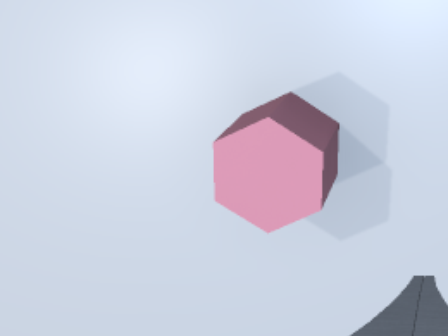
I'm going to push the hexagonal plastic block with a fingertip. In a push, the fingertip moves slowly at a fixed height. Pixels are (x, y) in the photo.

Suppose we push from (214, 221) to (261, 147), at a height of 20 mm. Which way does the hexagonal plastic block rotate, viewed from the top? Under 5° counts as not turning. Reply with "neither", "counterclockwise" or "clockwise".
clockwise
